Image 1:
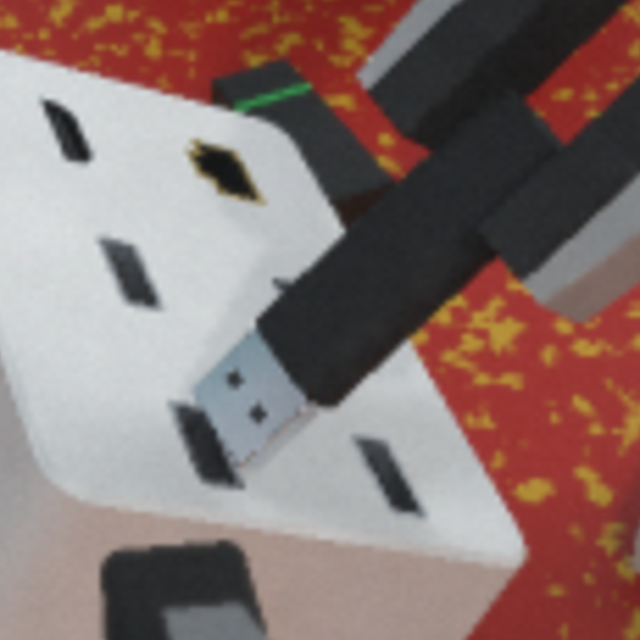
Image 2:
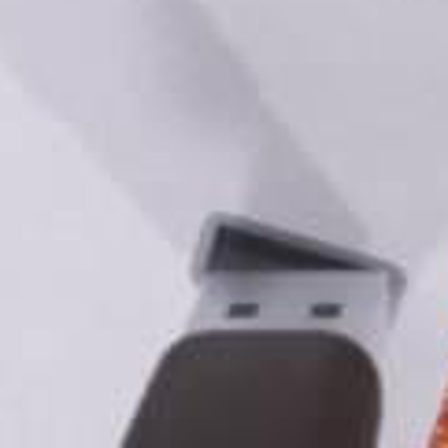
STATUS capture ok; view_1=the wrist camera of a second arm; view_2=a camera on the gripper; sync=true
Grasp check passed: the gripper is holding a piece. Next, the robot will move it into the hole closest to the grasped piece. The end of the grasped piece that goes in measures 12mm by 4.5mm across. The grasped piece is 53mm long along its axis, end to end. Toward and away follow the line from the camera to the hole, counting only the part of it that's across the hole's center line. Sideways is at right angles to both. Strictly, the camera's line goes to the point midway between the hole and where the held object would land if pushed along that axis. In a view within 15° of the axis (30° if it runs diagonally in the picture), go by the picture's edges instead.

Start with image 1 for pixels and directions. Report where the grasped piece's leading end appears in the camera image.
(222, 430)
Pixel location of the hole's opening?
(205, 444)
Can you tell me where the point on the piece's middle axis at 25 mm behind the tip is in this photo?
(370, 291)
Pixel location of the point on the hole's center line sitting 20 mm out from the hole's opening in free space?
(285, 320)
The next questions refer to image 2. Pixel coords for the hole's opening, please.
(297, 276)
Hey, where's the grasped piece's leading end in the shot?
(298, 304)
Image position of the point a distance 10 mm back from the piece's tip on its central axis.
(273, 381)
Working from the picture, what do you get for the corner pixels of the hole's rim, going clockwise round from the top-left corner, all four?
(217, 221), (394, 275), (376, 330), (201, 277)
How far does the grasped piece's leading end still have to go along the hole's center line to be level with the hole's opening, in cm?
0.30 cm
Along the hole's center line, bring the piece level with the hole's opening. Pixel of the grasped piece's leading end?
(308, 271)
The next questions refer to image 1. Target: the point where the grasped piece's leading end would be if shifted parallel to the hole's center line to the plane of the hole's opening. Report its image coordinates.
(211, 448)
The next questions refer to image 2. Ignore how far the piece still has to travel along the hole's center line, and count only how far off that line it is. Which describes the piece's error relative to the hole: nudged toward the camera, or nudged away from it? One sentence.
It's nudged toward the camera.
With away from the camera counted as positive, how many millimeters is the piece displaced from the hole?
-0.6 mm
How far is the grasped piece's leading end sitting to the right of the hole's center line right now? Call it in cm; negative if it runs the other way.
0.06
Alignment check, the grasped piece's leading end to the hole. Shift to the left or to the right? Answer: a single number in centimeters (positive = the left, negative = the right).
0.06
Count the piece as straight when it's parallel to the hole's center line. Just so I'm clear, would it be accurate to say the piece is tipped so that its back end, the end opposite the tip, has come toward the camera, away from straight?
Yes
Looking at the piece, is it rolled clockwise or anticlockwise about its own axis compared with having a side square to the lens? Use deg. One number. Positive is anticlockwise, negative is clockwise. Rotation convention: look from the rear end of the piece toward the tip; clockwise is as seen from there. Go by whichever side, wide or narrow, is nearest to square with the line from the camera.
18
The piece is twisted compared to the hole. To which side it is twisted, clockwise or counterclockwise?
Counterclockwise
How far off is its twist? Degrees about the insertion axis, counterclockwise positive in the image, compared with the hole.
+17
